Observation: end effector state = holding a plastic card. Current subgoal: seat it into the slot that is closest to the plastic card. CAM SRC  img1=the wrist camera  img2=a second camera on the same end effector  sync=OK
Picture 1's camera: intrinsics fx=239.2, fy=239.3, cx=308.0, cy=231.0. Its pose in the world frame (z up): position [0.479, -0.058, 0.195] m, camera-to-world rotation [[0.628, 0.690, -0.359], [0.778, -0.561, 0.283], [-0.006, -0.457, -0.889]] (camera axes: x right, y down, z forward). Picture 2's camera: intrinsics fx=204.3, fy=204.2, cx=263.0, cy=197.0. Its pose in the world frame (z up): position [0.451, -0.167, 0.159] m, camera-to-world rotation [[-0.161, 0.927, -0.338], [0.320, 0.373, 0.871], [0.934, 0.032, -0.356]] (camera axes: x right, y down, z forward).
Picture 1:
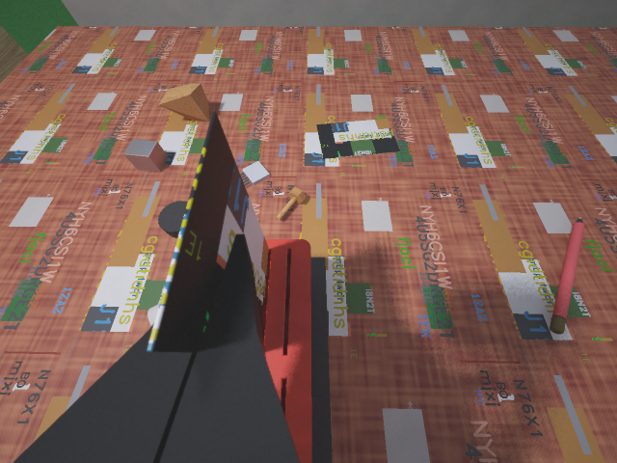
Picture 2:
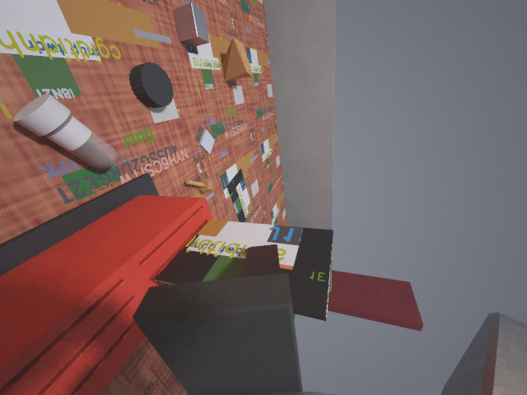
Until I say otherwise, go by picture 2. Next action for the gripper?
It's lined up and straight, so guide it straight in.
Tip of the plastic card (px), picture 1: (263, 295)
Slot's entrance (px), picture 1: (265, 296)
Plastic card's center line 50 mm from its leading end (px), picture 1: (238, 262)
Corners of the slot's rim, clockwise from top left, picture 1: (267, 249), (270, 249), (262, 353), (258, 353)
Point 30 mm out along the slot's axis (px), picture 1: (253, 280)
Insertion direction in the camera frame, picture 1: [0.01, 0.46, 0.89]
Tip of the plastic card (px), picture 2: (186, 244)
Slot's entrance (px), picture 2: (183, 244)
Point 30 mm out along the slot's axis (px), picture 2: (224, 250)
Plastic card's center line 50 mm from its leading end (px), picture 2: (260, 255)
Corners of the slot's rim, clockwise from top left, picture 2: (206, 219), (207, 221), (151, 280), (149, 278)
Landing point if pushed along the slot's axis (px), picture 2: (183, 244)
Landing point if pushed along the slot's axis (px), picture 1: (264, 296)
